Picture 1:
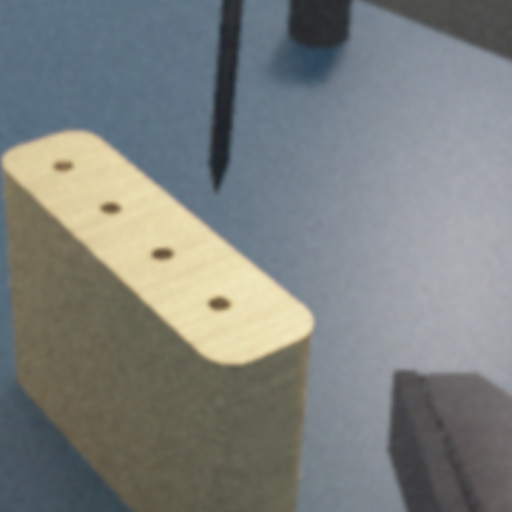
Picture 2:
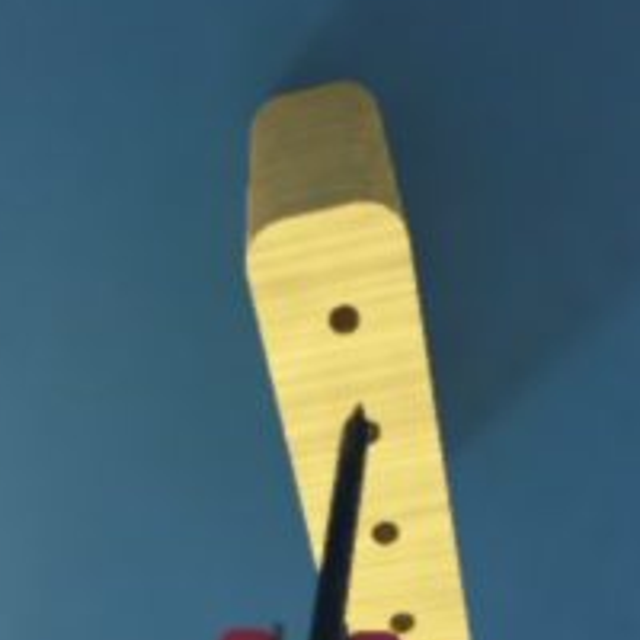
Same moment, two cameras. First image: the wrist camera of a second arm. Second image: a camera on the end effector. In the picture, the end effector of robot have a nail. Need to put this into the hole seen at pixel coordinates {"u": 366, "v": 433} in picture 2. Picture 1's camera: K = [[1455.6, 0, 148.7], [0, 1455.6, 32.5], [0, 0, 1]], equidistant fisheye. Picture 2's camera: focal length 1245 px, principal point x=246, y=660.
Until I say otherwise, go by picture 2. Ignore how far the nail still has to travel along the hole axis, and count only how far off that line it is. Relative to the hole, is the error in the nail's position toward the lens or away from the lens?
Toward the lens

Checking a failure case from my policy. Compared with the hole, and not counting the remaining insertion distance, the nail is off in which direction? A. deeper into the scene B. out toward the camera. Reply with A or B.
B

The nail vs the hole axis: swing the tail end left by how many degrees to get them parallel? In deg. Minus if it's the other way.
-9

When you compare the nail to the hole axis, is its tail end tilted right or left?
left

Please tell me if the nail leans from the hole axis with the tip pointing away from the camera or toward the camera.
toward
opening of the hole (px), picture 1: x=162, y=253
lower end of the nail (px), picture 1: x=216, y=193
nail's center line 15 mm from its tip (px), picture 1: x=224, y=95
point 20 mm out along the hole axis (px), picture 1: x=163, y=147
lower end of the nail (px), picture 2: x=359, y=403
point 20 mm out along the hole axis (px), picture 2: x=376, y=518
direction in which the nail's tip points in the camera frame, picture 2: [0.15, -0.75, 0.64]
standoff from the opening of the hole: 19.8 mm
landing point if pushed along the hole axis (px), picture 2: x=350, y=325
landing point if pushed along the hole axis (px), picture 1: x=213, y=302

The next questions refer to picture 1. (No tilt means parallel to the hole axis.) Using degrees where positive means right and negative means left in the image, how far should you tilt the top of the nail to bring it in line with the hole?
-4°

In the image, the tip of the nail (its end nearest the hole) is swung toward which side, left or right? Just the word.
left
